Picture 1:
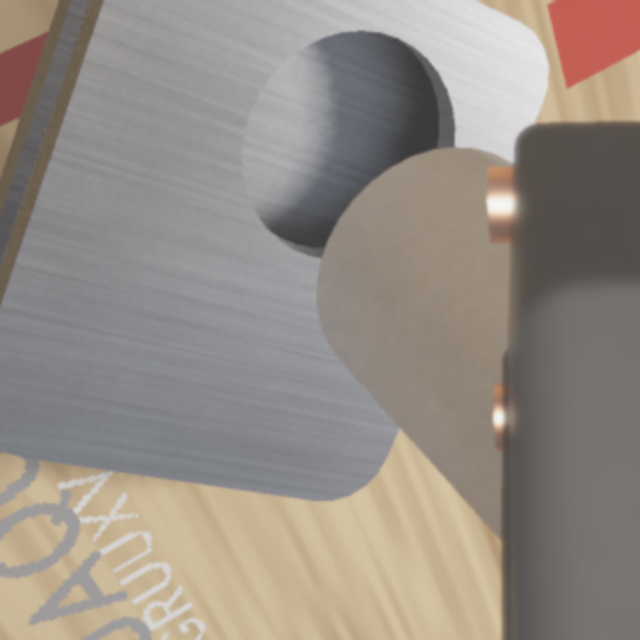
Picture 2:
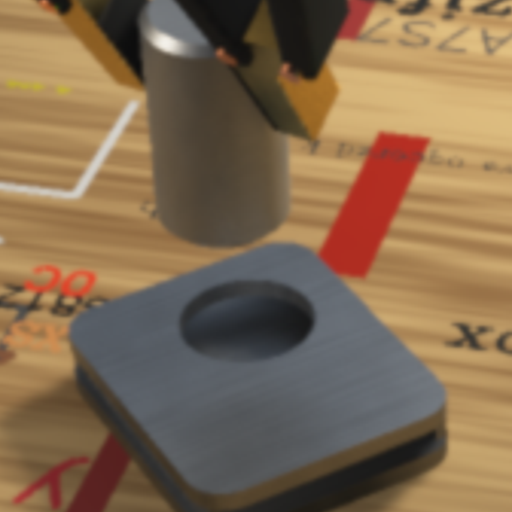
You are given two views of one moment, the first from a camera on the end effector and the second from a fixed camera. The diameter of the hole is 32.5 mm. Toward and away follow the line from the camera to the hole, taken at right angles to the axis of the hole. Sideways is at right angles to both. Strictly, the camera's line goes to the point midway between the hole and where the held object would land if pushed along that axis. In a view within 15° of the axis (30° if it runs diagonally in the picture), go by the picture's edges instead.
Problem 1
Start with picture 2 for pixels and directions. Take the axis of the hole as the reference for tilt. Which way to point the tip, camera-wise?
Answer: Toward the camera.

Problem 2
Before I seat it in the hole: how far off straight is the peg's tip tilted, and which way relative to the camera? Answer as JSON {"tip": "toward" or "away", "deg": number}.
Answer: {"tip": "away", "deg": 2}

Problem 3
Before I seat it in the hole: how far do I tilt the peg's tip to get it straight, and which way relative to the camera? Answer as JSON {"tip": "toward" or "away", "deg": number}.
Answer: {"tip": "toward", "deg": 2}

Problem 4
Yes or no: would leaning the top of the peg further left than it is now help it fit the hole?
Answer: yes

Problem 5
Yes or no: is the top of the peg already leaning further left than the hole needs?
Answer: no

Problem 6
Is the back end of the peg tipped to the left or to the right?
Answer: right

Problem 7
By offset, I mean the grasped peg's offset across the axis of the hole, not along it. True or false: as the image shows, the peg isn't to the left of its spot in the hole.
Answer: False

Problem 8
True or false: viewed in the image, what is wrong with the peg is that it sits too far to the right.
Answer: False

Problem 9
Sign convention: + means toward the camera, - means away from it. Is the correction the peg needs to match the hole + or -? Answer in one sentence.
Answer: The correction is -.

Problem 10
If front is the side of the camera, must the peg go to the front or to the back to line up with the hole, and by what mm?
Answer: To the back, 7 mm.

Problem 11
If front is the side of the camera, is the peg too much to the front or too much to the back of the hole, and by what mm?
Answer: Too much to the front, 7 mm.
